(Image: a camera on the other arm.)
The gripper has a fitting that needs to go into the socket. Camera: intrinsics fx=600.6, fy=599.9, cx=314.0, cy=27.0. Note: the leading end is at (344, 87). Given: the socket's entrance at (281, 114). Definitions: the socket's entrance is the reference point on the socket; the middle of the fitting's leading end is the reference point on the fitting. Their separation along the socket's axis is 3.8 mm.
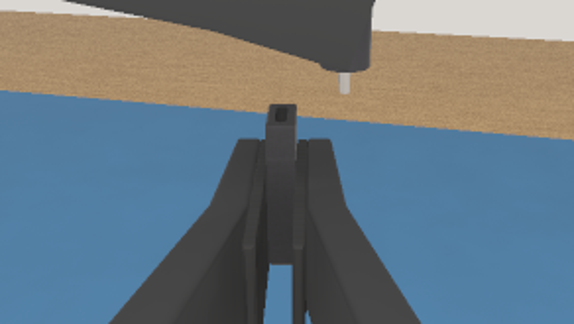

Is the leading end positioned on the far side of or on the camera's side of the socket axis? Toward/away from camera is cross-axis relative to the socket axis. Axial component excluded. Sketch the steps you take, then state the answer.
Leading end at (344, 87), socket at (281, 114)
Gap along the axis ≈ 3.8 mm
Pushed straight in, it lands at (343, 105)
Its miss has a component of 8.6 px away from the camera
Scale that way ≈ 2.16 px/mm
Offset = 8.6 / 2.16 = 4.0 mm
Answer: far side

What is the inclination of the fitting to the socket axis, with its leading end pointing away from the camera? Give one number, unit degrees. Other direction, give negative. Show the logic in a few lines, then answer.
Leading end at (344, 87)
10 mm back along its center line: (345, 38)
If it were straight, that would be at (344, 38)
The difference has a component of 0.2 px away from the camera
At about 1.62 px/mm, that's 0.2 / 1.62 = 0.1 mm
Its back end leans asin(0.1 / 10) = 1° that way, so its leading end points towards the camera
Answer: -1

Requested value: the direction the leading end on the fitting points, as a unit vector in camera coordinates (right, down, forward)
[0.00, 0.96, 0.27]

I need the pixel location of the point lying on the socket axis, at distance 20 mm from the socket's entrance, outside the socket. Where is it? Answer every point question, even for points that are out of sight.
(279, 12)
